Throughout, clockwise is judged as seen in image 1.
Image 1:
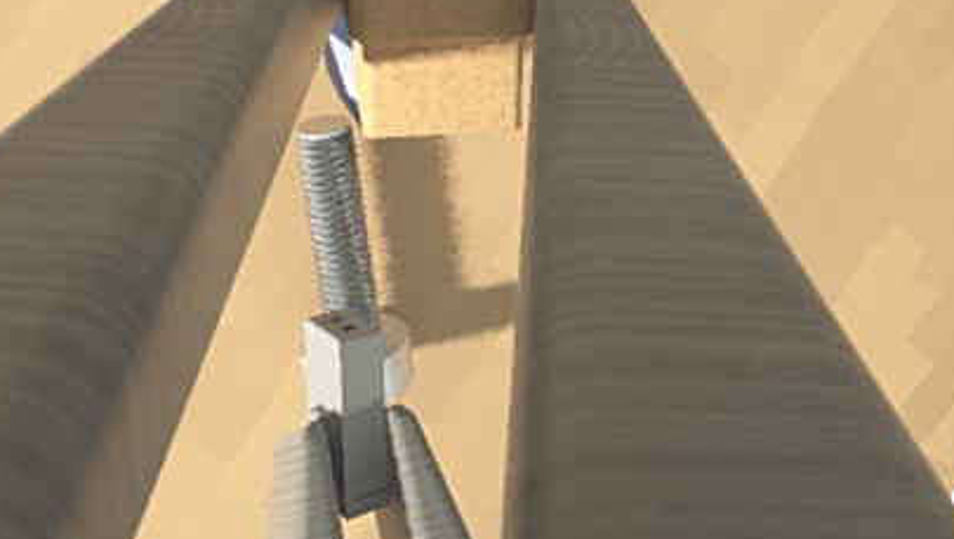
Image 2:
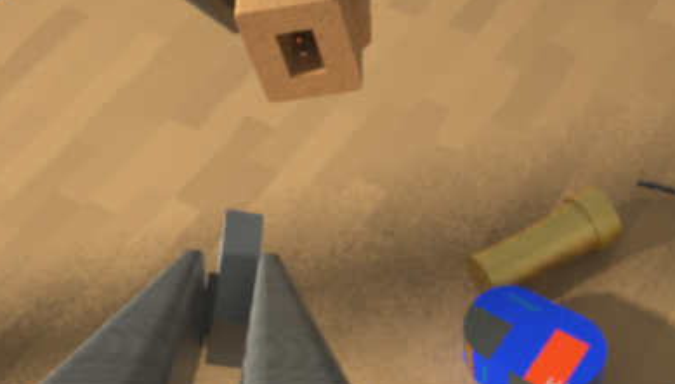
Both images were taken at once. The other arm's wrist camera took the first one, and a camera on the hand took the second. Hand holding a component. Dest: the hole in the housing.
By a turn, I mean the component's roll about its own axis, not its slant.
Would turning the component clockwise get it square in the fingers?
Yes
